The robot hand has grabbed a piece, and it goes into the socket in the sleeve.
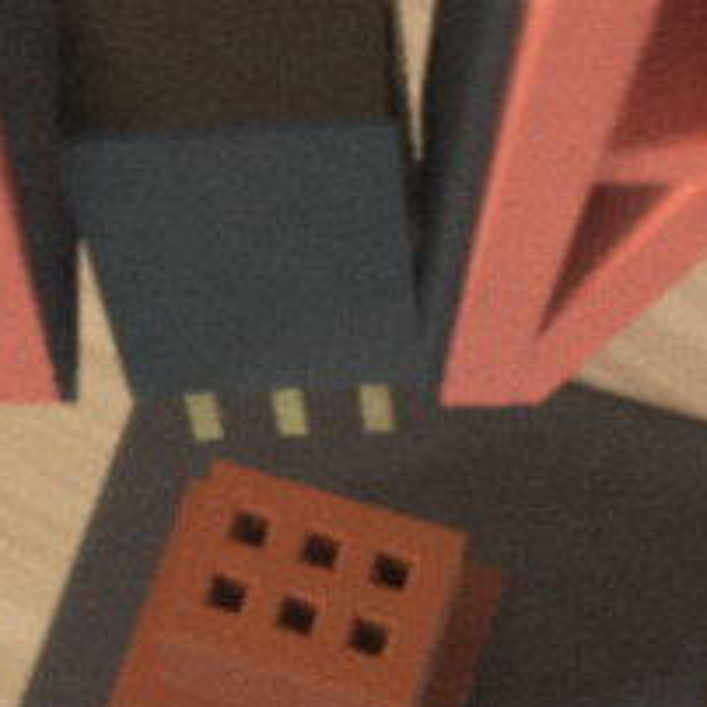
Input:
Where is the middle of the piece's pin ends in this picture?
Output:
(293, 384)
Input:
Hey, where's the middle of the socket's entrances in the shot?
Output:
(311, 580)
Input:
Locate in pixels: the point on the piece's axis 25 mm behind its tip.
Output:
(225, 42)
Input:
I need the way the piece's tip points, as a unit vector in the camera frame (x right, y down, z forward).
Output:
[0.11, 0.38, 0.92]
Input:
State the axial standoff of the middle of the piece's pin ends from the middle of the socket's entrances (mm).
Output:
19.9 mm
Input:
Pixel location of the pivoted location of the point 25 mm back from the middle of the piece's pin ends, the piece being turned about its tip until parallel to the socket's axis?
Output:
(303, 64)
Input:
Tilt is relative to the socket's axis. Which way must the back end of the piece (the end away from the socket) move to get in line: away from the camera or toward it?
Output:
Toward it
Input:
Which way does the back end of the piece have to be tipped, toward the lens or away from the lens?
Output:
Toward the lens
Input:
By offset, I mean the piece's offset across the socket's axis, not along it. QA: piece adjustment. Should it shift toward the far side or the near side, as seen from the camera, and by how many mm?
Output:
Near side, 0.7 mm
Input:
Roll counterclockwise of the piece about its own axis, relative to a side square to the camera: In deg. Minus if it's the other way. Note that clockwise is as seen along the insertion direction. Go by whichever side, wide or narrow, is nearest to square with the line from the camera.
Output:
-10
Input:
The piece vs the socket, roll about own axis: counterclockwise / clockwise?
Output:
counterclockwise
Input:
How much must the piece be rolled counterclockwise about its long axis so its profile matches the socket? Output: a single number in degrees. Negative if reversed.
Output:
-18
